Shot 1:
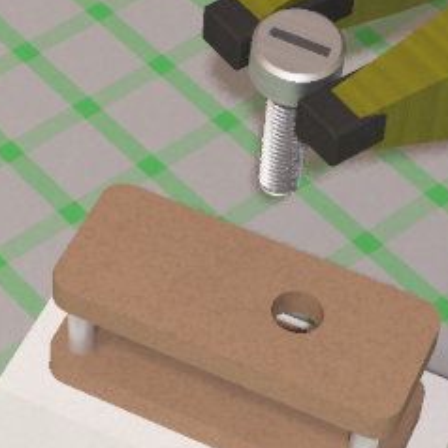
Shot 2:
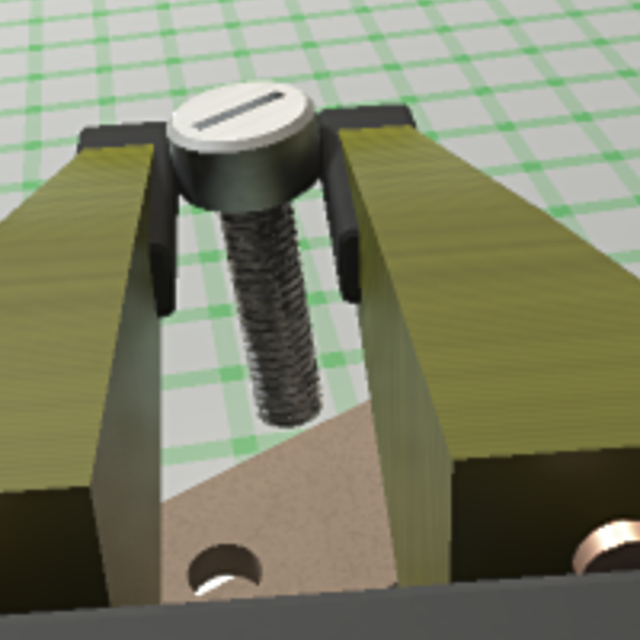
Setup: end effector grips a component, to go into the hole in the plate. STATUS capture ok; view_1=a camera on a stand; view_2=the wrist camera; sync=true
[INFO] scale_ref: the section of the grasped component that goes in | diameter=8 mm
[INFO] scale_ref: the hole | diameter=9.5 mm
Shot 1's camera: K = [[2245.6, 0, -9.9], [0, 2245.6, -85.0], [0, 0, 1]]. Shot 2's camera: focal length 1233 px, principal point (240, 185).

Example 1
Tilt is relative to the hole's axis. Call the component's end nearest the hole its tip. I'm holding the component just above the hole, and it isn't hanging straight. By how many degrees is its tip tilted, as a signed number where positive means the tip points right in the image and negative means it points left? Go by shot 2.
5°
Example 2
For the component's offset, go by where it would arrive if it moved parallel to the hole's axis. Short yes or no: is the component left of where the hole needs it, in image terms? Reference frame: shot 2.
No
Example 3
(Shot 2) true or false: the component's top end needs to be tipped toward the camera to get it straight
true
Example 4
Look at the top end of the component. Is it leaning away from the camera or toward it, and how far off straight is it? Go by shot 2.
Away from the camera, 4 degrees
